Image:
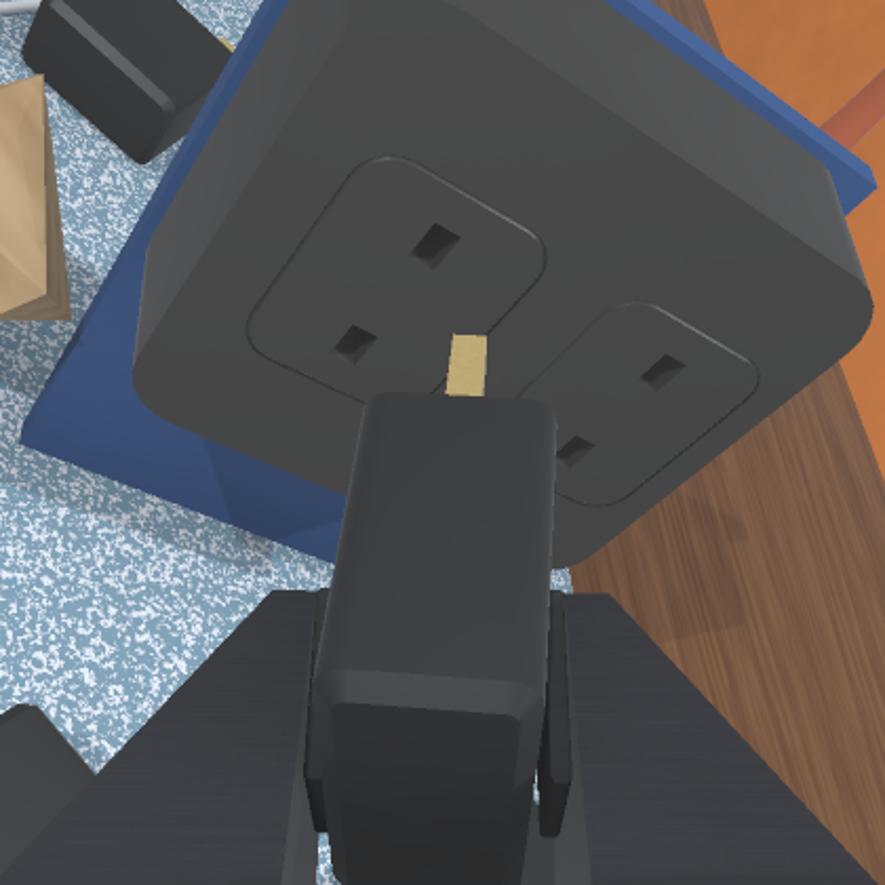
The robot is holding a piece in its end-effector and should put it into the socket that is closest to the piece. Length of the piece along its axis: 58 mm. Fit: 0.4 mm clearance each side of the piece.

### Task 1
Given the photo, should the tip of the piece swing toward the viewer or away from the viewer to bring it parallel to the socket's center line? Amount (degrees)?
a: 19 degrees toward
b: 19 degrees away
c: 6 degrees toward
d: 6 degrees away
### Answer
c
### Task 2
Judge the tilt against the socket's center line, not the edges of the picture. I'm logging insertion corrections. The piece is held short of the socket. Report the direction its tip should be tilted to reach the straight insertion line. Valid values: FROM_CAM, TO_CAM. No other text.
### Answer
TO_CAM
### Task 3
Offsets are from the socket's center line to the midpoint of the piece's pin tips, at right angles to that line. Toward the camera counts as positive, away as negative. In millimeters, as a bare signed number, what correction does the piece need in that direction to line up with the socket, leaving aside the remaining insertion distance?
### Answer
-12.3
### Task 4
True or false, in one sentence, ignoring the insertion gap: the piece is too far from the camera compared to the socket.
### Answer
False, it is not too far from the camera.
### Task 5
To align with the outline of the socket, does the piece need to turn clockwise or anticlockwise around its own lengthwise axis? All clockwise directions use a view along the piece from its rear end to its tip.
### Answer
Clockwise
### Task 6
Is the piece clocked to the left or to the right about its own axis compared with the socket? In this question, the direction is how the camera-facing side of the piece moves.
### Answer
Left
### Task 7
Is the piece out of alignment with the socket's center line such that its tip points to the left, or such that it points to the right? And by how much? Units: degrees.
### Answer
7 degrees right
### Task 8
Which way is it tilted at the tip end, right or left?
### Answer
right
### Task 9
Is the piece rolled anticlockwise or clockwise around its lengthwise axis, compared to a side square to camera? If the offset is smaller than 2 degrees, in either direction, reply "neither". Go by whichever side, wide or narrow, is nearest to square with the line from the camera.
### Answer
Anticlockwise
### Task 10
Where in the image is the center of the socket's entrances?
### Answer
x=392, y=298
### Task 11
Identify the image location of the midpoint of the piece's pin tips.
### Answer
x=466, y=426
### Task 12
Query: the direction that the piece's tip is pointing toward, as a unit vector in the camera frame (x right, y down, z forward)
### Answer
[0.11, -0.80, 0.59]
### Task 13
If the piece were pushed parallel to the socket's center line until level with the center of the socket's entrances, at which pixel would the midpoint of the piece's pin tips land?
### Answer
x=450, y=224
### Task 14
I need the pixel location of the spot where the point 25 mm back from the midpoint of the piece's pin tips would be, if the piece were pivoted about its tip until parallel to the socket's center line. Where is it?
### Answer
x=479, y=584
